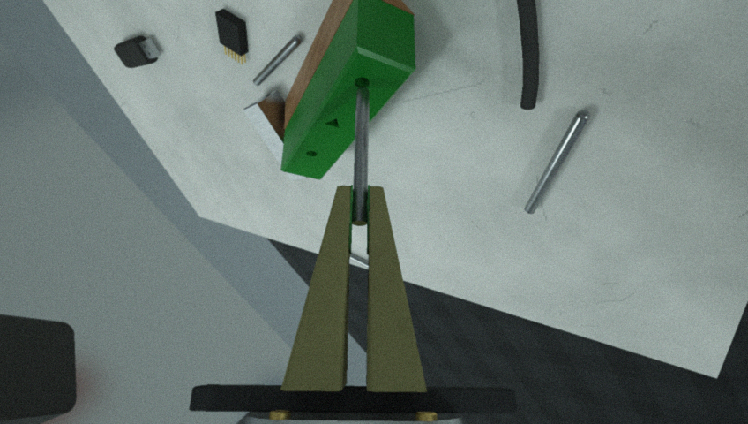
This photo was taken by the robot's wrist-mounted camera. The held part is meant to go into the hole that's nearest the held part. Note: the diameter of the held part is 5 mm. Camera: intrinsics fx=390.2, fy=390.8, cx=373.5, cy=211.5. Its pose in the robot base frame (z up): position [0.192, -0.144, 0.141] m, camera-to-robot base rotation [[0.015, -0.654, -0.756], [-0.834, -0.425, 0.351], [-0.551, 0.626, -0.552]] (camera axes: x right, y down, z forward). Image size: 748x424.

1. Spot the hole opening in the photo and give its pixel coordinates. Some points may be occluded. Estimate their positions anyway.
[362, 83]
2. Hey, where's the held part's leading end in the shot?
[362, 88]
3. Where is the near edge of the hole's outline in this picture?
[362, 77]
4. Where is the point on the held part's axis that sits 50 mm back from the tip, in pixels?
[359, 210]
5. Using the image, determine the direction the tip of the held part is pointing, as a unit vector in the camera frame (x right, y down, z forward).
[0.01, -0.92, 0.38]
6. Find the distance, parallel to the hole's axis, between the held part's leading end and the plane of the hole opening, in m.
0.0023 m
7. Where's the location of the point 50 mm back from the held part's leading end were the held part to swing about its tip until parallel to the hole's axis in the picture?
[359, 211]
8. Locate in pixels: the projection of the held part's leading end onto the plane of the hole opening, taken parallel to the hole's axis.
[363, 83]
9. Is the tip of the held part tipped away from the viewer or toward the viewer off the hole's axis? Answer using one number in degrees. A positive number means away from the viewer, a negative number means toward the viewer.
0
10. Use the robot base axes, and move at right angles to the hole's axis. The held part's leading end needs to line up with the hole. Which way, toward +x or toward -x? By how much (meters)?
0.0000 m
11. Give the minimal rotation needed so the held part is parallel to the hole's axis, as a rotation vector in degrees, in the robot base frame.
[0, 0, 0]
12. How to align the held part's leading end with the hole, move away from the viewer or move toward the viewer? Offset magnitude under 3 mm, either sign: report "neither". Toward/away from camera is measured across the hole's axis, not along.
neither
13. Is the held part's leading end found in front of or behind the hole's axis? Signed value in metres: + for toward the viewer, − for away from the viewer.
0.0000
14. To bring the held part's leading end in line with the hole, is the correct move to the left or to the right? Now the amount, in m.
Left, 0.0004 m
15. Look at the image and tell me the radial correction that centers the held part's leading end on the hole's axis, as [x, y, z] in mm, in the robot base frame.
[0.0, 0.3, 0.2]
